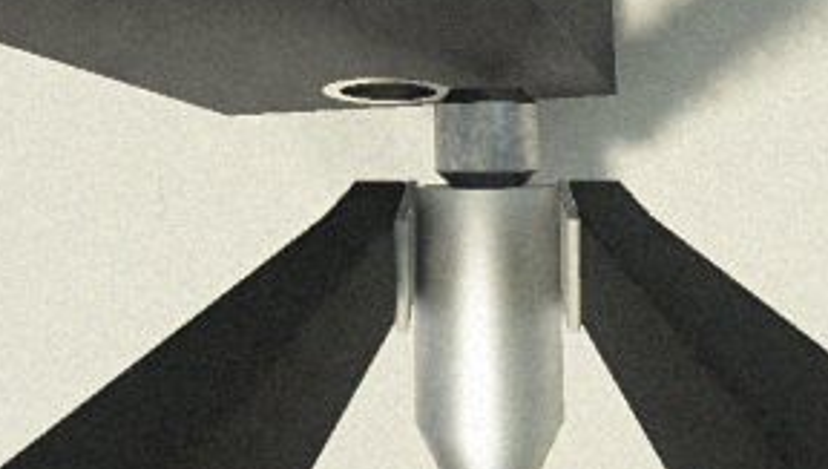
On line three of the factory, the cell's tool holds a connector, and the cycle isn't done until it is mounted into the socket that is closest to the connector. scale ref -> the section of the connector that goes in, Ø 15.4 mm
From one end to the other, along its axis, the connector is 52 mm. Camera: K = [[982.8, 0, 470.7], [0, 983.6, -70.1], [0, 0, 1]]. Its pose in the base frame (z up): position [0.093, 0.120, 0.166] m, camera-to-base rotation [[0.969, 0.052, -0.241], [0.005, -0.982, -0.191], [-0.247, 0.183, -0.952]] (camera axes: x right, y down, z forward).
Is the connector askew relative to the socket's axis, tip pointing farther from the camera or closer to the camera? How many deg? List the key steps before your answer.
If it were straight, the connector would be seen about 79° from end-on
It's seen about 87° from end-on
Its back end leans 87 - 79 = 8° farther from the camera, so its tip points closer to the camera
So: Closer, 8 degrees

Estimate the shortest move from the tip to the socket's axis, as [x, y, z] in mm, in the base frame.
[-17.9, -6.8, -6.9]

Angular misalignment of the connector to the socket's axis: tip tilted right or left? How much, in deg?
Left, 1 degree

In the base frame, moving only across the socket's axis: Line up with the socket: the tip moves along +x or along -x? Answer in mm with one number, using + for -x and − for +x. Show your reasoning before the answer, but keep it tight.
Move right ≈ -15.2 mm, along [0.96, -0.01, -0.28]
Move farther from the camera ≈ 13.6 mm, along [-0.24, -0.52, -0.82]
x: -15.2 × 0.96 + 13.6 × -0.24 = -17.9 mm
So: +17.9

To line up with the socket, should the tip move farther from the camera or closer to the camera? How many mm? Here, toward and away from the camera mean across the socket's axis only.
Can't tell exactly from this view: probably between 10.0 mm farther and 21.0 mm farther. I'd look again from closer, or from another side.
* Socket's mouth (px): (388, 91)
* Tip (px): (486, 88)
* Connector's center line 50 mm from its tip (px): (489, 454)
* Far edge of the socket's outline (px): (390, 100)
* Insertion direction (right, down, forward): [0.00, -0.94, 0.35]
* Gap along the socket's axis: 2.1 mm
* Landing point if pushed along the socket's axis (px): (486, 75)
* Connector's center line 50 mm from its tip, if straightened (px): (488, 467)
